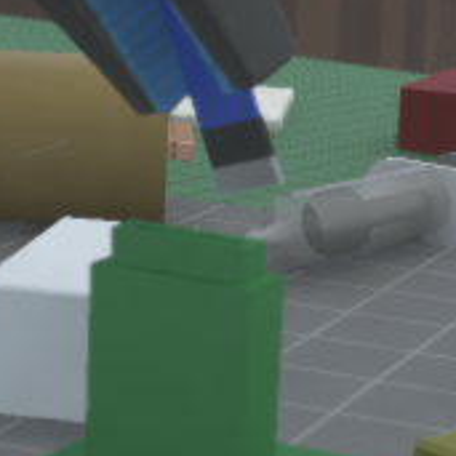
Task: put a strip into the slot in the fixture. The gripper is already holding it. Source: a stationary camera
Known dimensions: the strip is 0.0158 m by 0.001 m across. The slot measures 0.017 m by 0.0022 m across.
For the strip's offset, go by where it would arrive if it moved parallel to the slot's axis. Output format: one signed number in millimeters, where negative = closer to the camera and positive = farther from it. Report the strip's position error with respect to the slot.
20.7
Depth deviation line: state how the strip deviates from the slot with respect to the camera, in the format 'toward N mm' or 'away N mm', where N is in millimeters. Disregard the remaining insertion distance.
away 20.7 mm
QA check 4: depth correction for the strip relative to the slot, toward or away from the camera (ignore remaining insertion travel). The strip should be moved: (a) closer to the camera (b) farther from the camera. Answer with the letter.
a
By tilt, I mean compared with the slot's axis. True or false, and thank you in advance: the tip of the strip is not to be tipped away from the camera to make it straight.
False
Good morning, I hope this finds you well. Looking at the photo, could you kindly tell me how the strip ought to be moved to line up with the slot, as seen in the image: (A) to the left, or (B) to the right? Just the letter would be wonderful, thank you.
A
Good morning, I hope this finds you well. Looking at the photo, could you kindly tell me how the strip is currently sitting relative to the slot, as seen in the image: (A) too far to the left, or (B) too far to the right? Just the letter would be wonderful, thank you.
B
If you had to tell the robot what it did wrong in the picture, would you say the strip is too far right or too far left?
I'd say it's too far right.
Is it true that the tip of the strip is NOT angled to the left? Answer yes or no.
yes
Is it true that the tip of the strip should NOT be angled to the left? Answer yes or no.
no
